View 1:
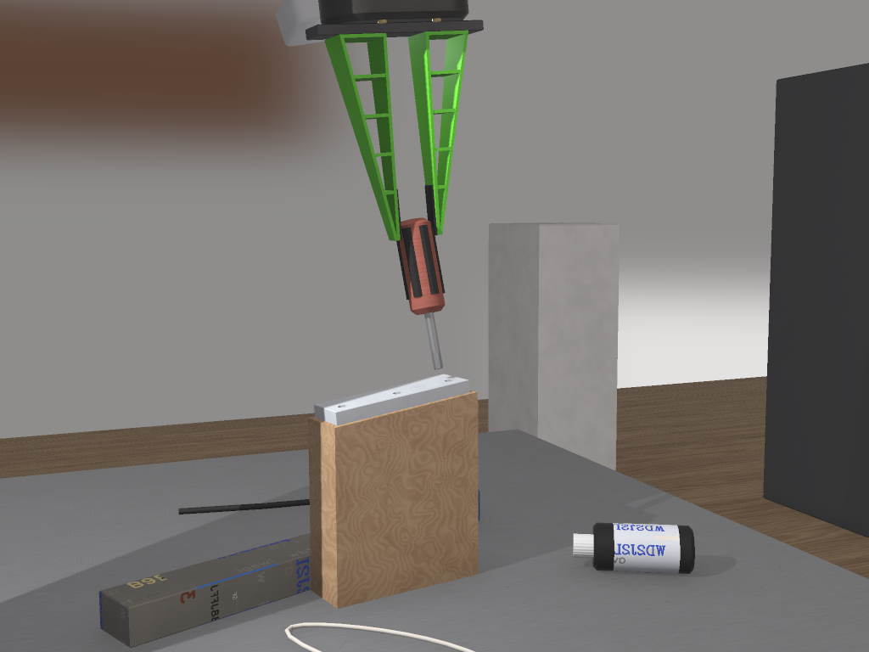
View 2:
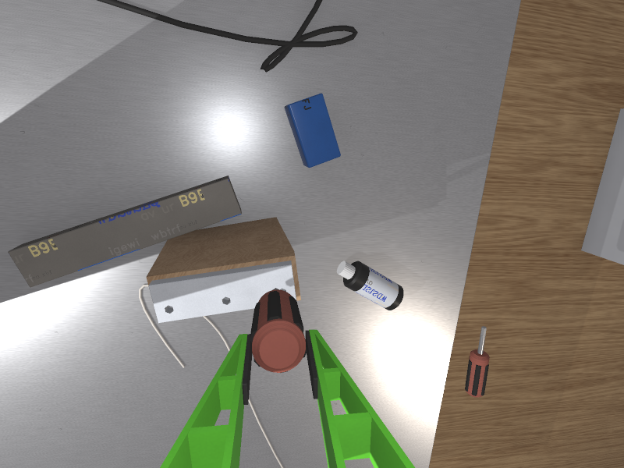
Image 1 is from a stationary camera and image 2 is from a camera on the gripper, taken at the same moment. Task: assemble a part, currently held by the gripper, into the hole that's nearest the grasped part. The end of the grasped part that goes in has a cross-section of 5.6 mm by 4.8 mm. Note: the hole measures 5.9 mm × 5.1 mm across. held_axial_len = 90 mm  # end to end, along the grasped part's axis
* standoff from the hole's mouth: 7.2 mm
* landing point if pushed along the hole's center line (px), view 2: (275, 287)
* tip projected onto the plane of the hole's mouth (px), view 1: (439, 380)
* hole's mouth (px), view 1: (449, 380)
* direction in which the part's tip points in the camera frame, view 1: [0.17, 0.98, -0.02]
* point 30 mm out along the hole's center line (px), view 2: (283, 315)
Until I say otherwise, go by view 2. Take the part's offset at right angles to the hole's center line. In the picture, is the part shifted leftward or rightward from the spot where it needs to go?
It's shifted leftward.
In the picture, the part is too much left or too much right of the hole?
Too much left
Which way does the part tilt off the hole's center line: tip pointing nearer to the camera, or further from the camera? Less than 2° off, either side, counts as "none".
further
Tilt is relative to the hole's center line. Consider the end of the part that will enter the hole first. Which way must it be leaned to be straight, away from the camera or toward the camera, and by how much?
Toward the camera, 12°
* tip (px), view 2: (275, 292)
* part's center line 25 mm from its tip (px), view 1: (431, 327)
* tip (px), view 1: (438, 368)
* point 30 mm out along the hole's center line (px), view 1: (444, 330)
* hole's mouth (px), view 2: (282, 292)
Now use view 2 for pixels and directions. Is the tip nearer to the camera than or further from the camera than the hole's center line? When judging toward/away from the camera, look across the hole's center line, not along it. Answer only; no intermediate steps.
nearer
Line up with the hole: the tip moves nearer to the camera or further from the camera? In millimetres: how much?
4.0 mm further
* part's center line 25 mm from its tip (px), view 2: (276, 303)
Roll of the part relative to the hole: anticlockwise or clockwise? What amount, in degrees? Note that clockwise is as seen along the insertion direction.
Can't tell exactly from this view: probably between 24° clockwise and 7° anticlockwise. A closer look or another angle would help.
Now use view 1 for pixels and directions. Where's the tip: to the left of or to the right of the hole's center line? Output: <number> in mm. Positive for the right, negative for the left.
-5.5
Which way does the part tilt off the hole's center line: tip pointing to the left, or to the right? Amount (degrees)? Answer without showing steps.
5° right
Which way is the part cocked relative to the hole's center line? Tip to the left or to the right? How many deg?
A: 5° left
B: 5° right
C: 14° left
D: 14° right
B
